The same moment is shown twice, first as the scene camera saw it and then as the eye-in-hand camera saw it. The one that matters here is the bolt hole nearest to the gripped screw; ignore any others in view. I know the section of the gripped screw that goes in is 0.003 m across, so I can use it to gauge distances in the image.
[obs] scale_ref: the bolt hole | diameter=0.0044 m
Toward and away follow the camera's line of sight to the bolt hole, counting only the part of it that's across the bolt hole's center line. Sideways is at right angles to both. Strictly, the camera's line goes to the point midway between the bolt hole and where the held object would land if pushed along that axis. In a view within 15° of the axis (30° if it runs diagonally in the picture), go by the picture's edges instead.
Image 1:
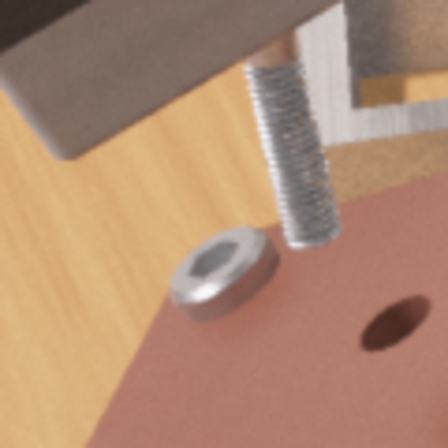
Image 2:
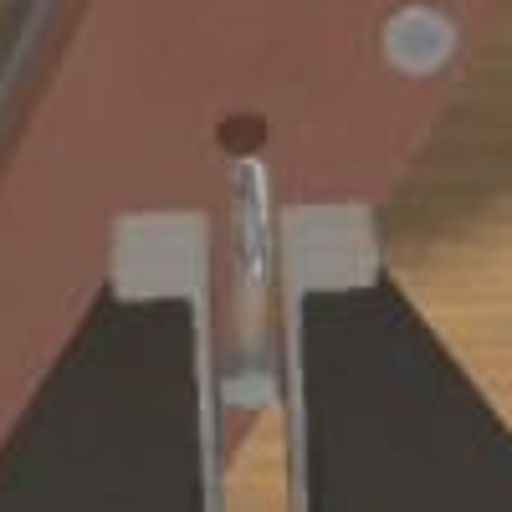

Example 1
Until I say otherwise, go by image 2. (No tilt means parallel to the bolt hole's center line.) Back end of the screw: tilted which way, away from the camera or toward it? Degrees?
Away from the camera, 21.0°

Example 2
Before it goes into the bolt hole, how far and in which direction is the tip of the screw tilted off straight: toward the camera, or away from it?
21.0° toward the camera

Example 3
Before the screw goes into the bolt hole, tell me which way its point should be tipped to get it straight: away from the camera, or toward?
Away

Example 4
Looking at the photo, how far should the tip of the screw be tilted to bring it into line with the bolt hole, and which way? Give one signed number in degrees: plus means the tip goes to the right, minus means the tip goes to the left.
-2.4°

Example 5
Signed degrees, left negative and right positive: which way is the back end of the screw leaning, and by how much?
-2.4°

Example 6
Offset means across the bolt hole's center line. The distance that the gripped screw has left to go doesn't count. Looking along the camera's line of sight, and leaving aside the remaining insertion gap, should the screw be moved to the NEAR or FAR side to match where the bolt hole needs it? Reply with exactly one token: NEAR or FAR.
FAR

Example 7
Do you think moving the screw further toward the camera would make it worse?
Yes
